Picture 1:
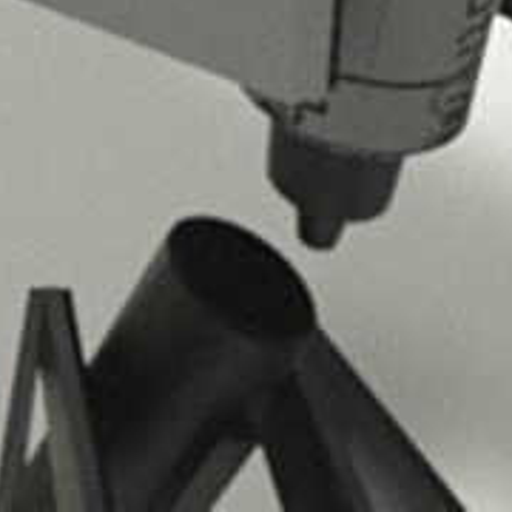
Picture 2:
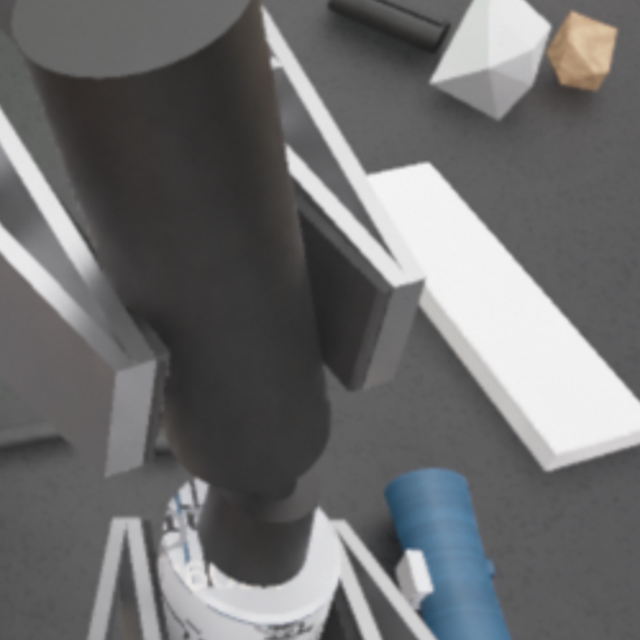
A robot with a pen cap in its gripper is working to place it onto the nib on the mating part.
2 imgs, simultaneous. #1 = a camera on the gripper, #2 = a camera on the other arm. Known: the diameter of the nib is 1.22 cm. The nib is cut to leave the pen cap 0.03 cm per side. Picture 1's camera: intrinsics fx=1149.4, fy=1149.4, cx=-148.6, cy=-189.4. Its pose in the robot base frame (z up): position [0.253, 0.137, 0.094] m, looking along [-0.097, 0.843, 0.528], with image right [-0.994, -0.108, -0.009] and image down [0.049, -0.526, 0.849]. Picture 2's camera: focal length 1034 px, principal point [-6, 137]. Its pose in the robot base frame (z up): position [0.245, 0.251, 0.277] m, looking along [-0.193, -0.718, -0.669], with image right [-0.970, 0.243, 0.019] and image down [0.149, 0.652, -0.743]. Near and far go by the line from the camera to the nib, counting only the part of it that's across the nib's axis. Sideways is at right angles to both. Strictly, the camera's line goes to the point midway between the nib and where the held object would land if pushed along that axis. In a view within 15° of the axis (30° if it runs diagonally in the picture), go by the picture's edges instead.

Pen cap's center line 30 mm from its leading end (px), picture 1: [117, 464]
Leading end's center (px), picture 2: [246, 417]
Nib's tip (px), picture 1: [316, 237]

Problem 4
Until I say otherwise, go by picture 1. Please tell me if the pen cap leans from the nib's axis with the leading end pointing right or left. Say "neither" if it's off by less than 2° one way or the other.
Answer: Right

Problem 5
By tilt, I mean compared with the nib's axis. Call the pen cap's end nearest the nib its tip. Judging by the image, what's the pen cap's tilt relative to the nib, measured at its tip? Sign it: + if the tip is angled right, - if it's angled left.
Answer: 18°
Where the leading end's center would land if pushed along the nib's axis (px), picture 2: [236, 460]
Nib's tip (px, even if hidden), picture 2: [278, 432]
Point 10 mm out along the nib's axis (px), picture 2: [295, 363]
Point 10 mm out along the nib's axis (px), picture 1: [301, 314]
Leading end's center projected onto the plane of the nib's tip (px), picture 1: [250, 226]
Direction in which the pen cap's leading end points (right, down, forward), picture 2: [0.30, 0.70, 0.65]
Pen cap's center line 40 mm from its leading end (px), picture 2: [164, 118]
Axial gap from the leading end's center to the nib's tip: 6.3 mm
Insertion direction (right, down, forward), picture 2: [-0.01, 0.82, 0.57]
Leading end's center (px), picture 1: [242, 275]
